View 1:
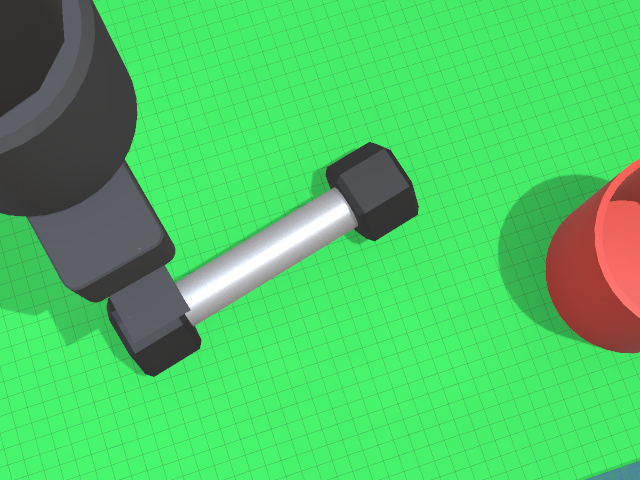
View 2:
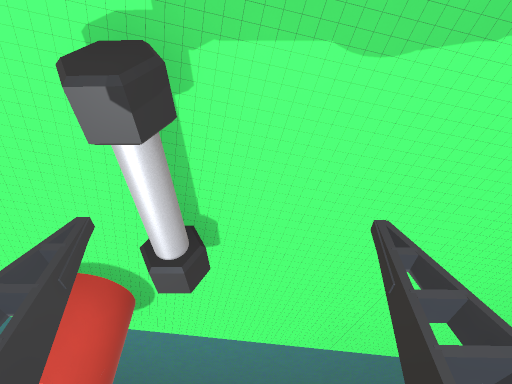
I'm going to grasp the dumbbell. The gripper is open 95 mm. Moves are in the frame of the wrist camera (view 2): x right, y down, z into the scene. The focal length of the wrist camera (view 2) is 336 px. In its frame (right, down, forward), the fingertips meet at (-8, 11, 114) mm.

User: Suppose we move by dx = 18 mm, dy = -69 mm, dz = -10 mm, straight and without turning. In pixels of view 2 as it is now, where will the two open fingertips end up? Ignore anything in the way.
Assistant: (136, 5) and (442, 5)

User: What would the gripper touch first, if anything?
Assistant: Nothing

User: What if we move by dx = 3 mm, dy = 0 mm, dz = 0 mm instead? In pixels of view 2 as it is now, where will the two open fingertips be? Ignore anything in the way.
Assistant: (101, 221) and (380, 224)

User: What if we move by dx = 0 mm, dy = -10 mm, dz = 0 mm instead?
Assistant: (92, 191) and (371, 194)

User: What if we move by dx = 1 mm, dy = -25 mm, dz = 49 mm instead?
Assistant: (142, 161) and (338, 163)

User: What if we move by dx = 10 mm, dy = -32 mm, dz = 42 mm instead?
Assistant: (157, 145) and (361, 147)

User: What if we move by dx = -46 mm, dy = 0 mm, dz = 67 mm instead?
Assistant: (66, 210) and (242, 212)

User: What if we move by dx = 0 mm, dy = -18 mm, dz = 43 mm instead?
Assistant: (137, 175) and (339, 177)

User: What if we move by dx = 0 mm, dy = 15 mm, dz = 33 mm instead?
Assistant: (129, 249) and (345, 251)
